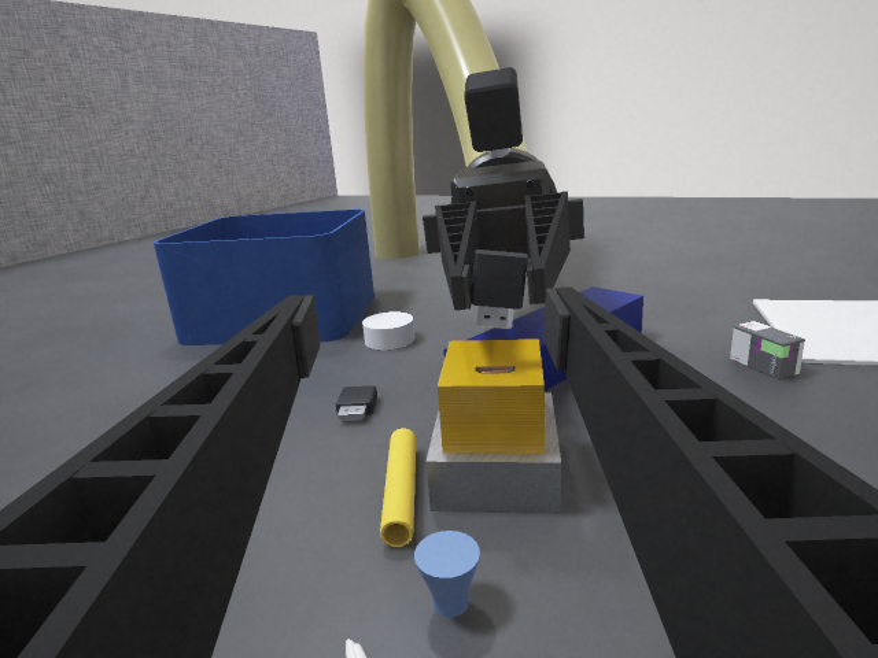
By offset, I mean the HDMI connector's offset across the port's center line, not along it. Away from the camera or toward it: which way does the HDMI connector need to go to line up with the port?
toward
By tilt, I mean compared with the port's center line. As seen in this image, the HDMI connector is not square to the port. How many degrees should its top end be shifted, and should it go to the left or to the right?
7.4 degrees, to the left
